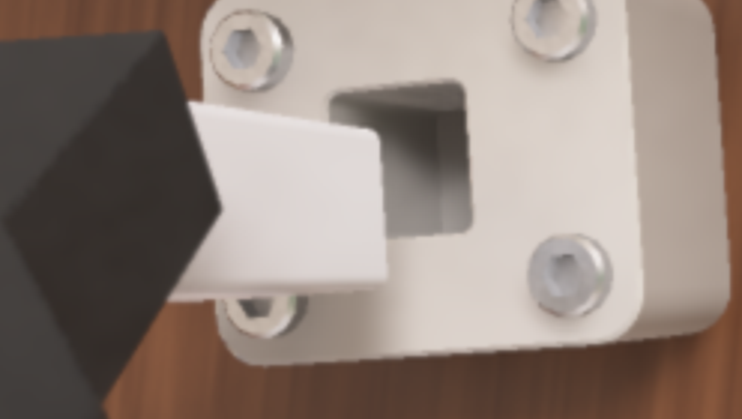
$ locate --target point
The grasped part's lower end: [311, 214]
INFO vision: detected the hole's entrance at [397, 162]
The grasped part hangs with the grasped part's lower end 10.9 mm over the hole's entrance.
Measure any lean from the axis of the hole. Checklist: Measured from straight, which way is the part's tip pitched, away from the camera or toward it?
The tip is pitched 3.8° away from the camera.

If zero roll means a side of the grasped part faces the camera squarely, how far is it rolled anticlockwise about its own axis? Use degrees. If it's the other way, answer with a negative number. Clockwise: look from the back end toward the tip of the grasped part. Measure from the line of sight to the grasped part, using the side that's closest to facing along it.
7.3

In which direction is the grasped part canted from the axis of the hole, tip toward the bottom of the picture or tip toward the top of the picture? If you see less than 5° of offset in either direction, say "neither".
neither
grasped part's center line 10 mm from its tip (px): [230, 209]
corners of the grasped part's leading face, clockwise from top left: [239, 147], [376, 135], [384, 282], [247, 292]
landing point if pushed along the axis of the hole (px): [394, 217]
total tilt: 3.8°
